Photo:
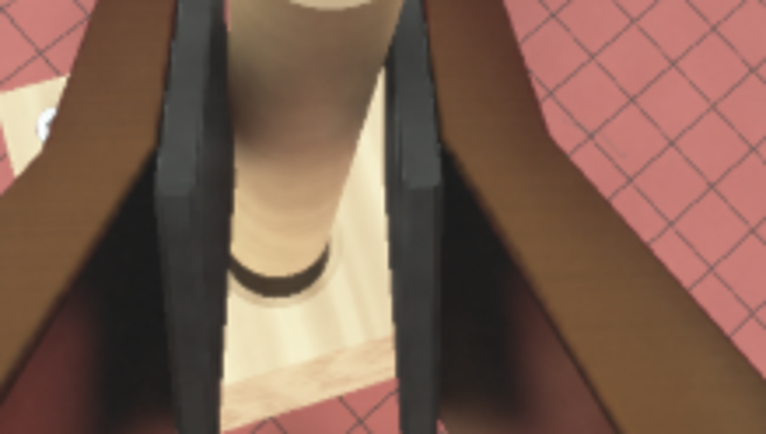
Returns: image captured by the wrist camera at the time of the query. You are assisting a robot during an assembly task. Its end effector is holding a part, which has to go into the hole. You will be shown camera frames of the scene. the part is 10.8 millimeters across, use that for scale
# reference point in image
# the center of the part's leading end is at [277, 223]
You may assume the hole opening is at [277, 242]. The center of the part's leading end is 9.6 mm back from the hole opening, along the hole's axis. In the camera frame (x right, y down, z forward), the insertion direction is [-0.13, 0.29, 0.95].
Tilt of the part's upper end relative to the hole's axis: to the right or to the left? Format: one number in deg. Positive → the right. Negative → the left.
2
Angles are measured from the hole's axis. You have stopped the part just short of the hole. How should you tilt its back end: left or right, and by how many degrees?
Left, 2°
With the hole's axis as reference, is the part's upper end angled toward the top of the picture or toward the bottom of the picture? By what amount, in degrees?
0 deg
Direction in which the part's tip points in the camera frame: [-0.17, 0.29, 0.94]
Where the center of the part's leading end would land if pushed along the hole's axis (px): [277, 242]
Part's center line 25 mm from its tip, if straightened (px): [276, 164]
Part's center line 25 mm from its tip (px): [287, 164]
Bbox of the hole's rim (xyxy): [223, 190, 331, 296]
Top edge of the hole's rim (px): [279, 190]
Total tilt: 2 deg
